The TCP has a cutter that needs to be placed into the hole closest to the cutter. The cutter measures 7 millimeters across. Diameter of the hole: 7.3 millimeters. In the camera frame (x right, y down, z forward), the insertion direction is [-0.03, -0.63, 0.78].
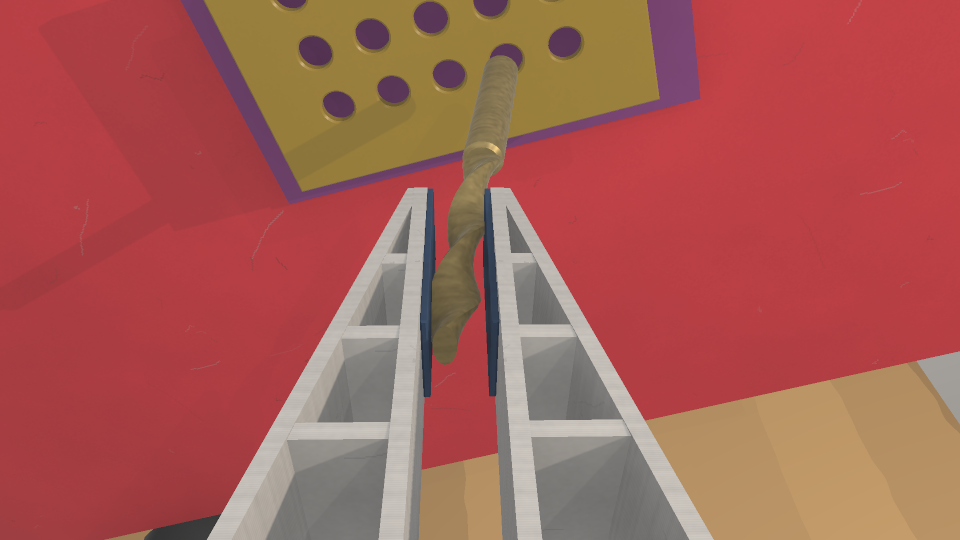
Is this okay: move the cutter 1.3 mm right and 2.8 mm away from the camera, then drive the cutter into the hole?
No. Tilt the cutter's tail end 8 degrees right, pivoting on its leading end. Then make that move, and push it straight in.
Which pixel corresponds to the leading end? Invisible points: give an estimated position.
(501, 70)
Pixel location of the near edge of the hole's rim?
(504, 44)
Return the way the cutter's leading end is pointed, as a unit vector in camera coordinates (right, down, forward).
[0.11, -0.65, 0.75]
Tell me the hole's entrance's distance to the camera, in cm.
16.4 cm
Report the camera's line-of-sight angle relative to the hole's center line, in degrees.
23 degrees
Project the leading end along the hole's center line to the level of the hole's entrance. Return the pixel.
(498, 49)
